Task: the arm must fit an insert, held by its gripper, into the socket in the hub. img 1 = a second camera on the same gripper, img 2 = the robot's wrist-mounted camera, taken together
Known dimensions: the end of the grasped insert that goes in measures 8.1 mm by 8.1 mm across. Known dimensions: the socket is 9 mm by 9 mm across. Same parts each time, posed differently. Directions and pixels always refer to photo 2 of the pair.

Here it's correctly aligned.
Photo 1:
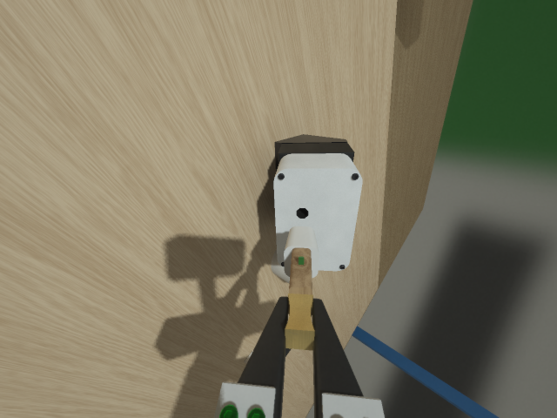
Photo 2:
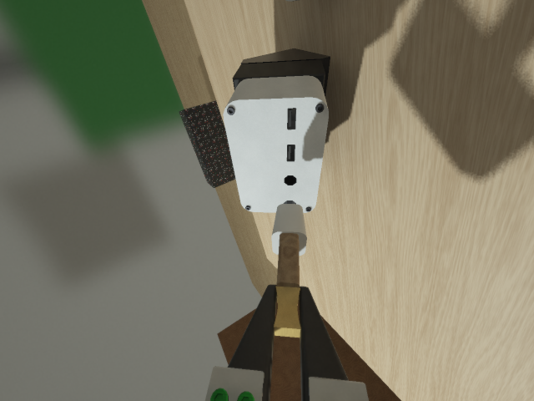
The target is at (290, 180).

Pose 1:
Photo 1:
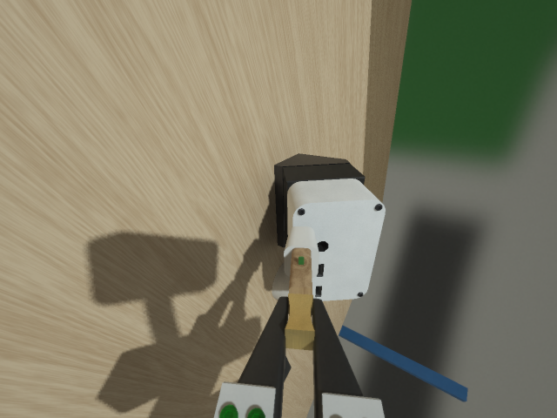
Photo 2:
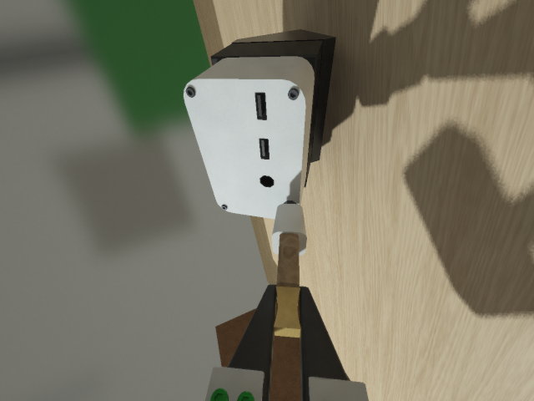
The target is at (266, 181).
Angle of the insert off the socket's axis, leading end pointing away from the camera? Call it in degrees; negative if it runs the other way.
2.5

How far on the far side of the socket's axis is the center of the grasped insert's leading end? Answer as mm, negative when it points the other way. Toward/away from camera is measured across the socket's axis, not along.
11.1
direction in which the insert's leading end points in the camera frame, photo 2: [0.10, -0.72, 0.69]

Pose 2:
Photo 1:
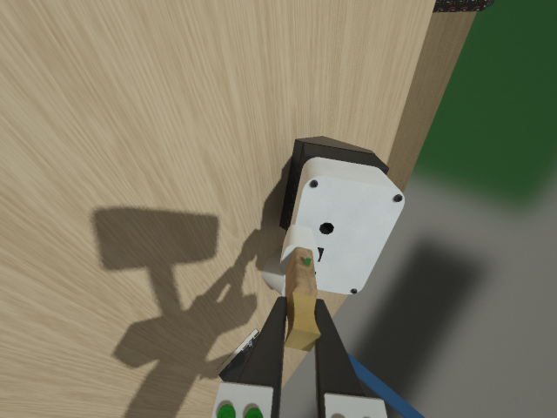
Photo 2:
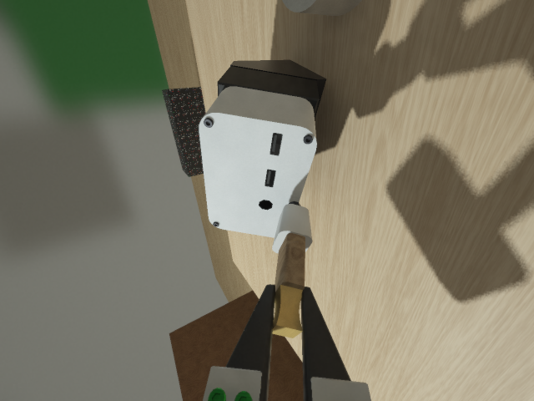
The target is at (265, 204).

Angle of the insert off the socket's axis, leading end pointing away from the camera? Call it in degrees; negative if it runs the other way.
0.4

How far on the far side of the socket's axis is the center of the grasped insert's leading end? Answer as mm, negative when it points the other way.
-2.7
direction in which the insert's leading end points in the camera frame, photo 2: [0.15, -0.71, 0.69]

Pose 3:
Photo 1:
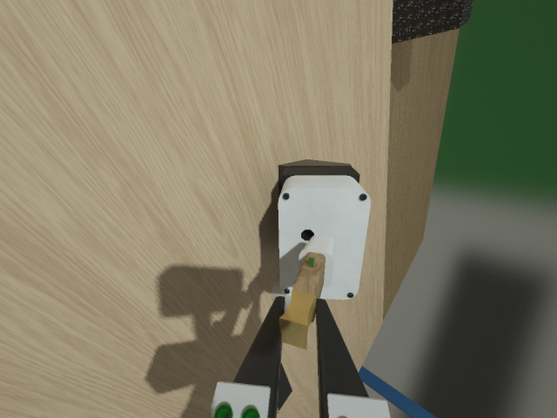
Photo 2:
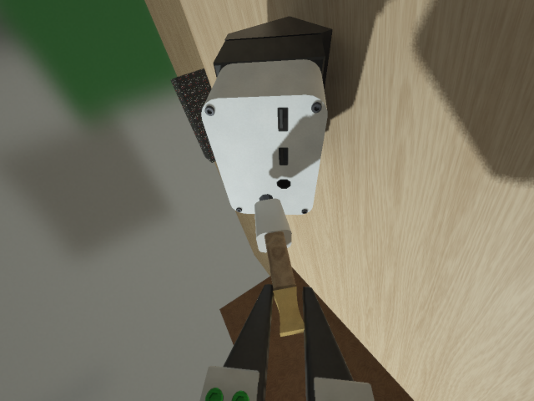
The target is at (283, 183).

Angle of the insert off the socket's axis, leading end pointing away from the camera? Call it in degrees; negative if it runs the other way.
1.0

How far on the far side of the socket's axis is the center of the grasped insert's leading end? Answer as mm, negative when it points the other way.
1.7
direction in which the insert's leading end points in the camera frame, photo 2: [-0.15, -0.79, 0.60]

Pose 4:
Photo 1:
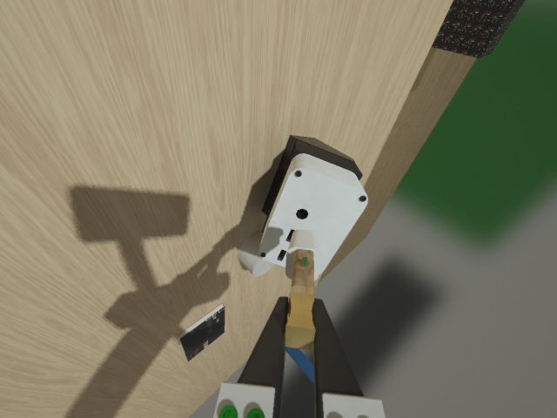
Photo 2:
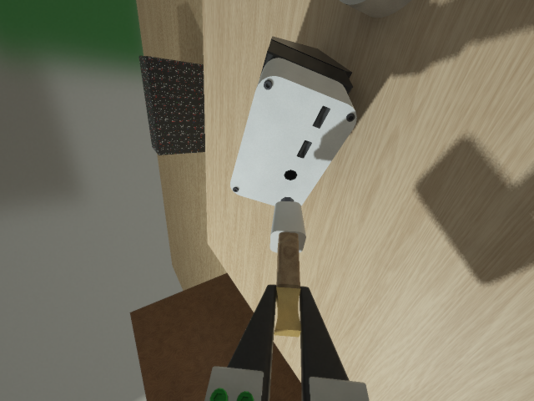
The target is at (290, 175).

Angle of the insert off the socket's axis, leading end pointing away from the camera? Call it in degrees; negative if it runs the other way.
-3.2

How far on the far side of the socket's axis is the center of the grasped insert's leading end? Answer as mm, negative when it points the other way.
-0.7
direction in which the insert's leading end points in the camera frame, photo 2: [0.07, -0.76, 0.65]

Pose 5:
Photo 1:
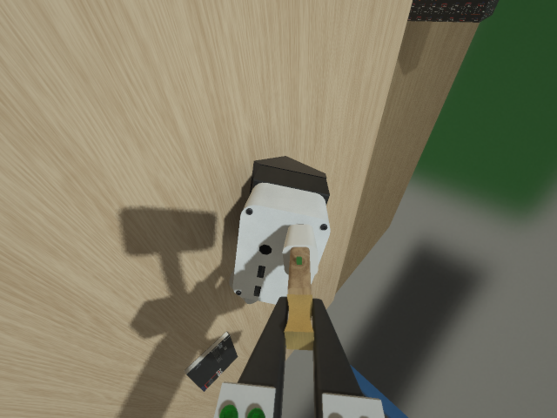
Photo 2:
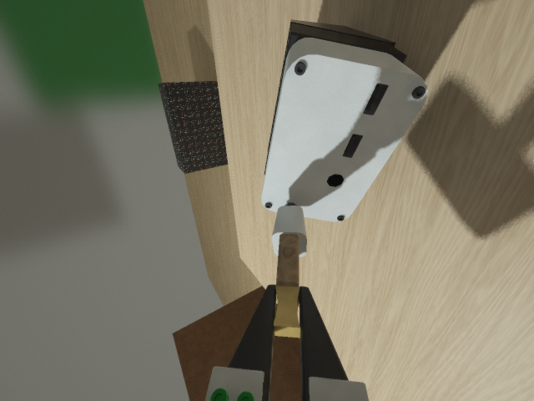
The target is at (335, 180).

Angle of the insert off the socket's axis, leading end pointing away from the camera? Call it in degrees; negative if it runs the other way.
1.8

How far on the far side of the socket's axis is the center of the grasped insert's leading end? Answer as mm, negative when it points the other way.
16.4
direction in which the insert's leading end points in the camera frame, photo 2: [0.11, -0.69, 0.71]
